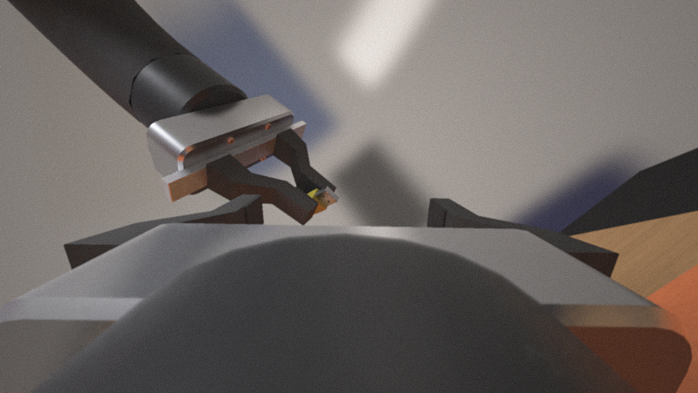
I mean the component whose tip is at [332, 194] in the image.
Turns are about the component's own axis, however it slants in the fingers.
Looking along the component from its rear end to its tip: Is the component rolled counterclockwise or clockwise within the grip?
Clockwise
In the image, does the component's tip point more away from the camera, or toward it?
Toward
